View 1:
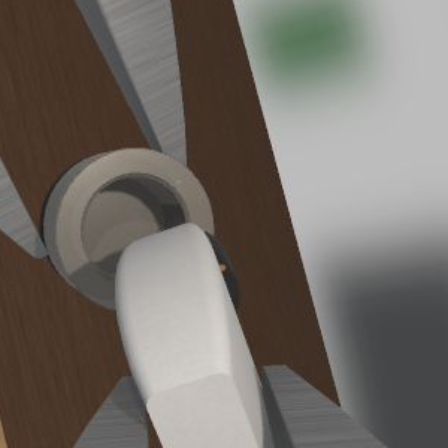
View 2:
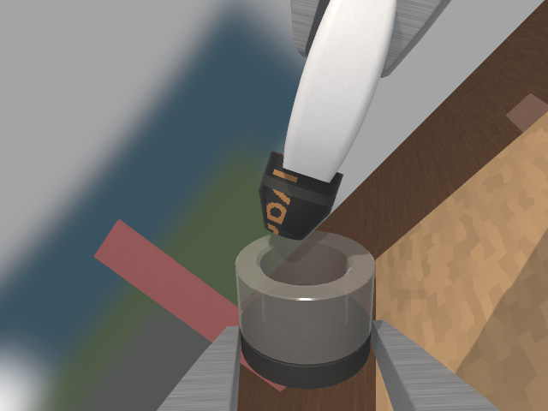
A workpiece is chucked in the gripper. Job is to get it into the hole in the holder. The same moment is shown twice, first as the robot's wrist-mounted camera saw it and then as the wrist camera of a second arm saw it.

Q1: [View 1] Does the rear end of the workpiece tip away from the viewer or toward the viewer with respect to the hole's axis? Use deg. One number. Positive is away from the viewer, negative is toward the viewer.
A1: -7
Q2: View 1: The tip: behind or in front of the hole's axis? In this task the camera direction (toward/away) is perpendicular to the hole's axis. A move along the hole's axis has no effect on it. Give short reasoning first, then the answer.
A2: View 1: tip at (177, 253), hole at (137, 229)
View 2: tip at (283, 232), hole at (304, 259)
Let g be the gap along the axis, d the offset away from view 1's camera, and s the offset downward in view 1
s ≈ 3.0 mm
In view 1 it looks 10.6 mm out along the axis: 0.26 g + 0.97 d - 0.03 s = 10.6
In view 2 it looks 7.9 mm out along the axis: 0.87 g + 0.29 d + 0.39 s = 7.9
Solving: g = 4.5 mm, d = 9.8 mm
Answer: Behind
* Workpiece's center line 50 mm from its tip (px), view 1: (201, 378)
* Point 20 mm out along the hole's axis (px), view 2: (303, 193)
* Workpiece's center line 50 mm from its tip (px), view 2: (338, 68)
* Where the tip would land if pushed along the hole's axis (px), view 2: (284, 245)
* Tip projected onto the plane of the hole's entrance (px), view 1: (172, 251)
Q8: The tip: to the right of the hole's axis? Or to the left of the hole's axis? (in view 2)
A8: Left
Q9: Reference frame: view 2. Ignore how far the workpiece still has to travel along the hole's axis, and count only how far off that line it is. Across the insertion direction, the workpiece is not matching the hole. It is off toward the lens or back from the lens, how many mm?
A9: Back from the lens, 8.5 mm.
